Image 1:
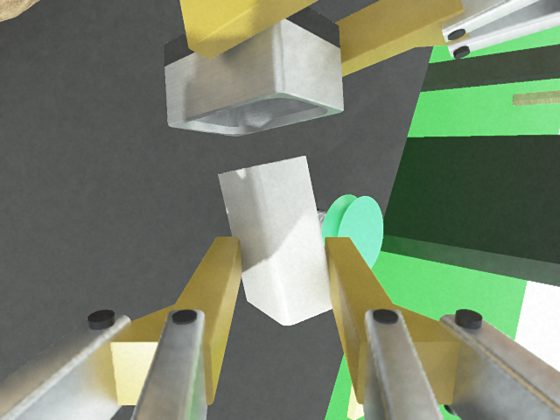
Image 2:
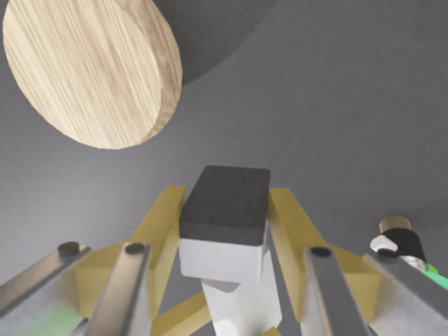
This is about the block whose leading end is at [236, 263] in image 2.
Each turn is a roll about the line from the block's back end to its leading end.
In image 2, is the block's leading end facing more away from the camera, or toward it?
Toward

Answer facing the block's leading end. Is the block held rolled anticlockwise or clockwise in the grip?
Anticlockwise

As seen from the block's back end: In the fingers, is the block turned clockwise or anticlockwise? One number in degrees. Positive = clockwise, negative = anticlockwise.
25
